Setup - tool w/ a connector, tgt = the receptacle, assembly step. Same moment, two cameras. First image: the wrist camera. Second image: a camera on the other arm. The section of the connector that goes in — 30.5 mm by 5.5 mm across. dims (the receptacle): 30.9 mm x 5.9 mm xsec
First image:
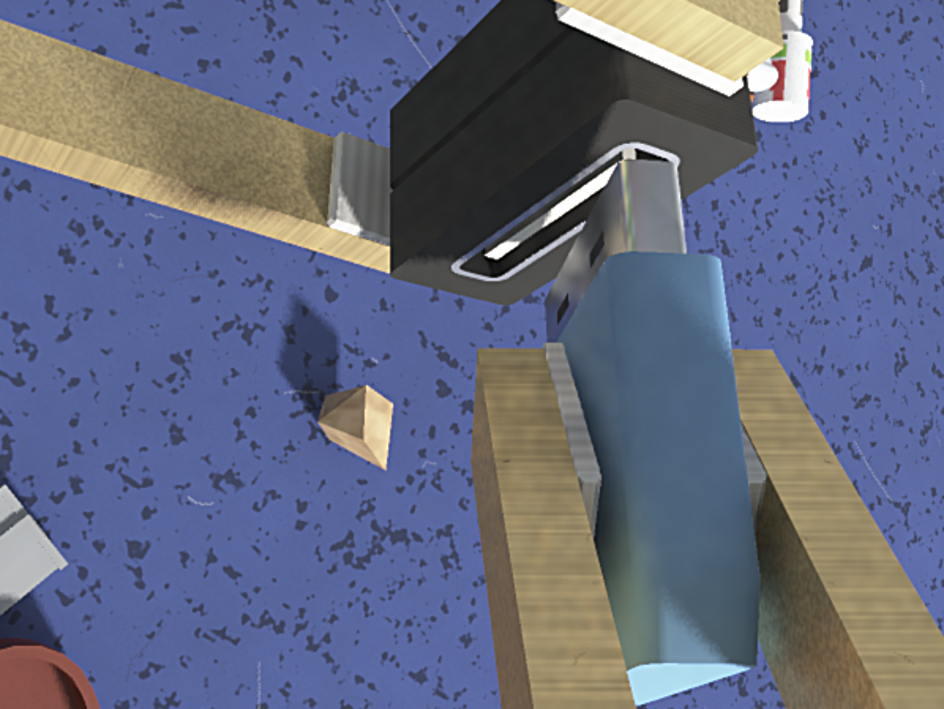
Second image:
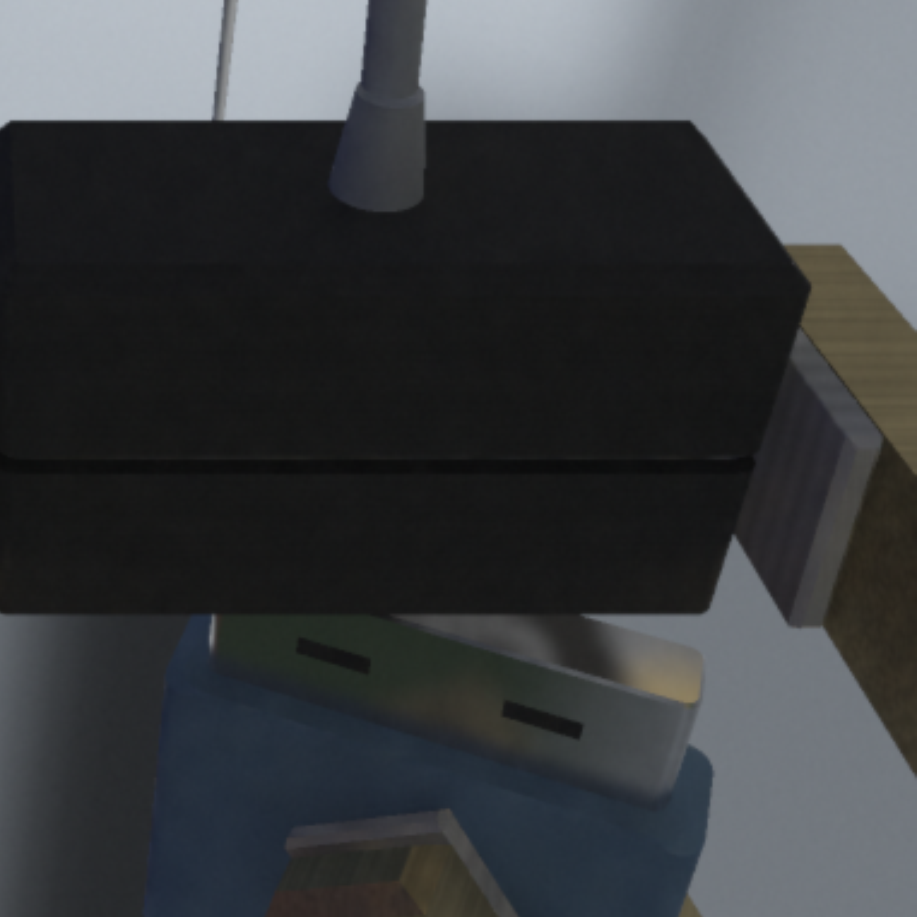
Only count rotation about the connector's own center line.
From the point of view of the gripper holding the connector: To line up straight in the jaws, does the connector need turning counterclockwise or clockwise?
Counterclockwise
